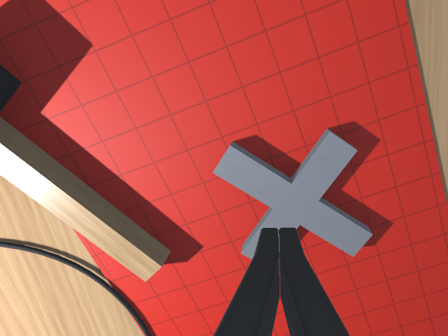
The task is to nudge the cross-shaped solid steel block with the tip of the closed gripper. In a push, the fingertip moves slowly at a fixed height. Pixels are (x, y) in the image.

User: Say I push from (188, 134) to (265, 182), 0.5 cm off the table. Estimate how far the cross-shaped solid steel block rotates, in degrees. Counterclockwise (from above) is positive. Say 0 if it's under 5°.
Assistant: 0
